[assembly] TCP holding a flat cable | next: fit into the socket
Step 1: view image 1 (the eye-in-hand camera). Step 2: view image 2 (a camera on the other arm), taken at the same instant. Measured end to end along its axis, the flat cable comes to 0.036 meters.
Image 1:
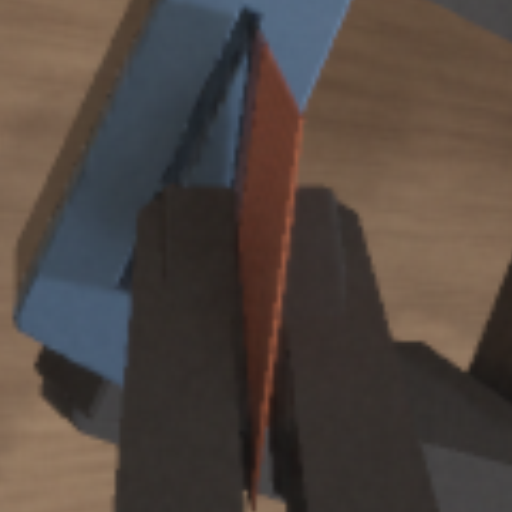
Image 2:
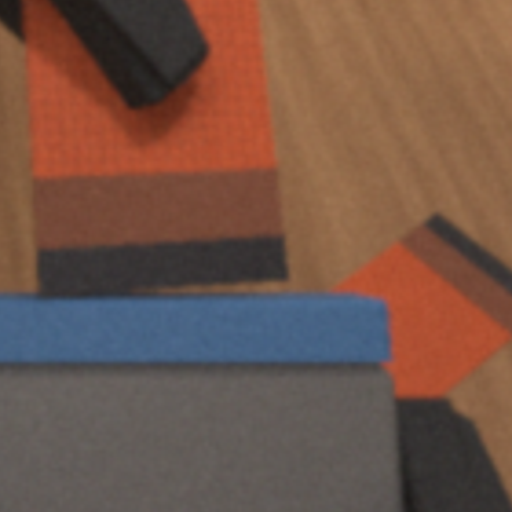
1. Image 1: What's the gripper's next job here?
Tilt the flat cable's tail end 3° right and 2° up in the image, pivoting on its leading end. Roll it 18° clockwise, as seen from its tail end. Shift the flat cable 4.0 mm left and 1.4 mm up in the image. Then guide it straight in.

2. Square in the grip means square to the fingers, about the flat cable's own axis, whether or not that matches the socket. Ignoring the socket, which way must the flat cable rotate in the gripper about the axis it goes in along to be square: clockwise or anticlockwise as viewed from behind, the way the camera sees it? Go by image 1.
anticlockwise

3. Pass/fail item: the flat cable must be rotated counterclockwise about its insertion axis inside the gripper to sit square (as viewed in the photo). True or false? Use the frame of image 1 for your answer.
True
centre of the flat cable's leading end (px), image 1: (236, 166)
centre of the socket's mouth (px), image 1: (189, 148)
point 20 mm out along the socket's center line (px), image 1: (215, 202)
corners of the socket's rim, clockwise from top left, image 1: (242, 7), (260, 16), (135, 295), (116, 285)
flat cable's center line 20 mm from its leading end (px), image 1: (256, 235)
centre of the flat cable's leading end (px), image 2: (167, 289)
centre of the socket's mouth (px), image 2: (158, 295)
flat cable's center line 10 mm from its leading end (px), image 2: (157, 173)
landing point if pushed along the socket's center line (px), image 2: (167, 297)
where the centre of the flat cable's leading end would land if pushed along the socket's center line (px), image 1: (235, 164)

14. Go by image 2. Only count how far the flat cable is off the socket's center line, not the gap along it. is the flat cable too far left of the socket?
no

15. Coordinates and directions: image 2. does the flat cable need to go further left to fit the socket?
yes
